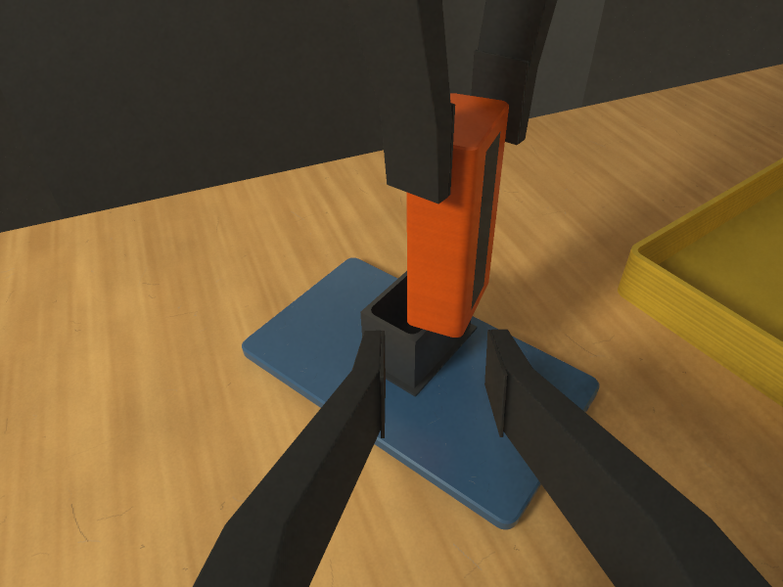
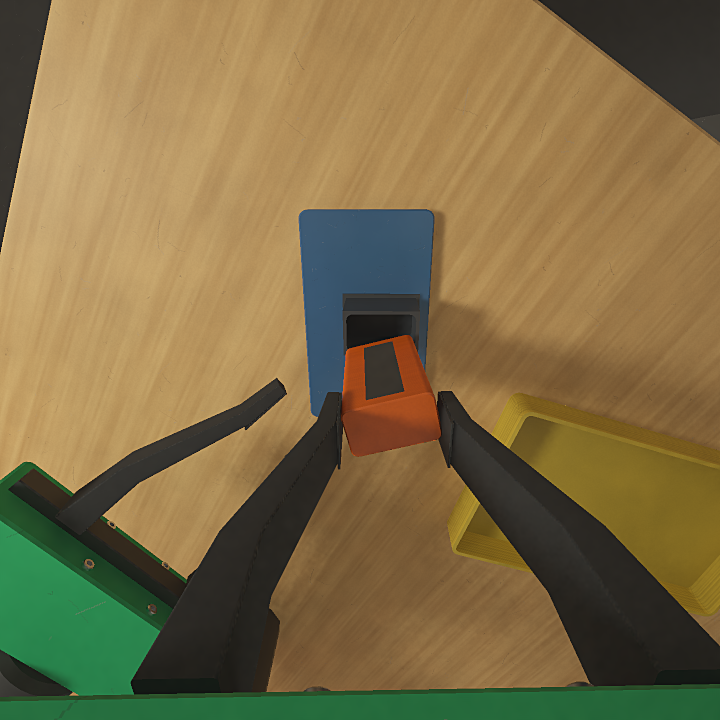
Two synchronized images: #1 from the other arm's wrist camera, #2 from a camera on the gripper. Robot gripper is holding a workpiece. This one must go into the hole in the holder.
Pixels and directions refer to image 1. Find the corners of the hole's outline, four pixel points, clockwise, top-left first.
(367, 311), (424, 260), (469, 281), (414, 336)

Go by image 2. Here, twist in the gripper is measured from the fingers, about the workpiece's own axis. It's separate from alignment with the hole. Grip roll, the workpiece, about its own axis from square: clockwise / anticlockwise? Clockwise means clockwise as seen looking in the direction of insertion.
anticlockwise

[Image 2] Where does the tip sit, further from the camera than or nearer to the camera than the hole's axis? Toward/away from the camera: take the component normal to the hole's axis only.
further

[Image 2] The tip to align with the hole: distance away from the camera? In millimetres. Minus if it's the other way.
-12

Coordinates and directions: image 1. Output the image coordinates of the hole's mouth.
(419, 295)

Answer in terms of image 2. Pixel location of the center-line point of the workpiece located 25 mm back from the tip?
(385, 379)

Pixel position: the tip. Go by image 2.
(382, 359)

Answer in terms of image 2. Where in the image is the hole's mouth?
(380, 334)

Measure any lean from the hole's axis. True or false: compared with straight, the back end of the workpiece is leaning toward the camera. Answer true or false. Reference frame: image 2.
true

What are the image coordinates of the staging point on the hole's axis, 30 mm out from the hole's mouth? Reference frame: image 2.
(381, 357)

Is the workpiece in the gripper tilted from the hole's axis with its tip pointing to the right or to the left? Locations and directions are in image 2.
left

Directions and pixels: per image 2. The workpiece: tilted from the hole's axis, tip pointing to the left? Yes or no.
yes

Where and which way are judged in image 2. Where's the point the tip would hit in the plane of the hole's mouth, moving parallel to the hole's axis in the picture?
(382, 356)

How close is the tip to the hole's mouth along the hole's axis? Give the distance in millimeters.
4 mm

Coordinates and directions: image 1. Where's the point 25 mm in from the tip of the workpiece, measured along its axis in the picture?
(452, 241)

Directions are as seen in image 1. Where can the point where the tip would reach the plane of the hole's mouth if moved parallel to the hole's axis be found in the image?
(448, 309)

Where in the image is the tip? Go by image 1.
(449, 301)

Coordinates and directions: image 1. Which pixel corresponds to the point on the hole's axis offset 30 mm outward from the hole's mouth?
(421, 228)

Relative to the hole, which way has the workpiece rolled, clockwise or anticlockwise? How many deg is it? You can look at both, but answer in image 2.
14° anticlockwise

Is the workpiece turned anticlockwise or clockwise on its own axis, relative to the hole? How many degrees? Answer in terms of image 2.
14° anticlockwise
